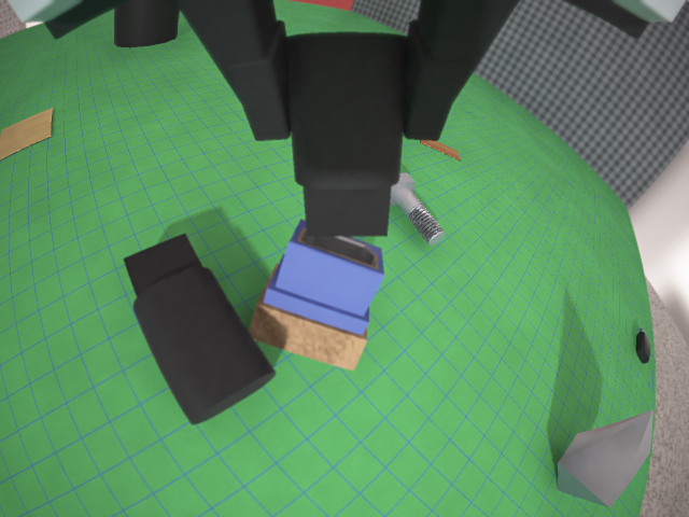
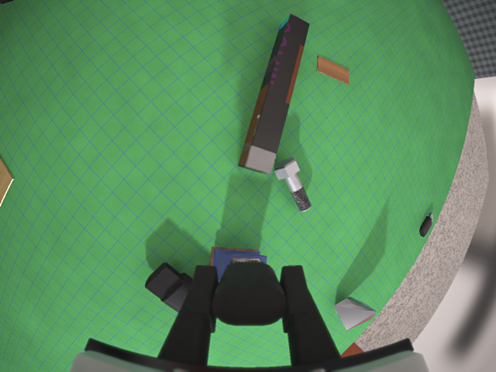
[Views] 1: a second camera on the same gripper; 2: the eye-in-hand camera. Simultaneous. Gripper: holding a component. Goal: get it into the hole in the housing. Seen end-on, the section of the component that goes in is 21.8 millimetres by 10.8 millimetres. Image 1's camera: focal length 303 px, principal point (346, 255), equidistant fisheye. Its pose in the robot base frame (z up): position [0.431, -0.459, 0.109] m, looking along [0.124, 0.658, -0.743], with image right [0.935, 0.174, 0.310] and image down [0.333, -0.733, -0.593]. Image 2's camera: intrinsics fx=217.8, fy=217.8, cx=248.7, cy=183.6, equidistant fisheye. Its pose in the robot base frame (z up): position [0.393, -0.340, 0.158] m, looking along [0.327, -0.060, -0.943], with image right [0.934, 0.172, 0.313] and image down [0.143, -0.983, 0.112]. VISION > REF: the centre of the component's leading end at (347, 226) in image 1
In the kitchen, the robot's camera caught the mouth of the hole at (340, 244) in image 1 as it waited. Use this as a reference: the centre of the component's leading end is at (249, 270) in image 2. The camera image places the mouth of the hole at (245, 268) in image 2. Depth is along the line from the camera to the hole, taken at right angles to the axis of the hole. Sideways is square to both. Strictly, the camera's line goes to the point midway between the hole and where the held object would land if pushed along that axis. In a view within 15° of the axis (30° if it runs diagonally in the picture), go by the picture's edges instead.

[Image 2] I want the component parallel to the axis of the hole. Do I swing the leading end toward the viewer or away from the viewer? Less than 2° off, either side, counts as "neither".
Toward
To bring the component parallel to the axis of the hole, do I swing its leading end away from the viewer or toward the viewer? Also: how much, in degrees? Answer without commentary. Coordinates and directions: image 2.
17° toward
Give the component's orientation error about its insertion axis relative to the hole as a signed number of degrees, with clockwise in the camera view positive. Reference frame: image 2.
-5°
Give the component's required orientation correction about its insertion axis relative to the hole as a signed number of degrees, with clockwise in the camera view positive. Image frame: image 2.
5°
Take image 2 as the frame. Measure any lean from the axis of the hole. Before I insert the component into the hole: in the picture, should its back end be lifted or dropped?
Lifted
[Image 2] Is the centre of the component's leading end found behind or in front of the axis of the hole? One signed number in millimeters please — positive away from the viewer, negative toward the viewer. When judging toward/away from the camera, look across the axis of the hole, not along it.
0
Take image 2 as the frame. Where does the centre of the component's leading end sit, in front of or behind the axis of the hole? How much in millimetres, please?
0 mm
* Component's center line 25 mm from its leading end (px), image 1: (347, 140)
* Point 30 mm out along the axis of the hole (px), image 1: (379, 149)
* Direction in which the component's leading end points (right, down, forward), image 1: [0.00, 0.79, 0.61]
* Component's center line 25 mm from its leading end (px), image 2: (249, 283)
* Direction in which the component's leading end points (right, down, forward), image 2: [0.00, 0.12, 0.99]
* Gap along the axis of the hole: 6 mm
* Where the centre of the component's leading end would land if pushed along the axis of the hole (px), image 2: (245, 268)
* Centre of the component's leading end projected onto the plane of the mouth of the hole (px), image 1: (339, 244)
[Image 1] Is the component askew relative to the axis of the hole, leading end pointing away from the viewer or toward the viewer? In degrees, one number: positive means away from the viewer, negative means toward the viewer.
11
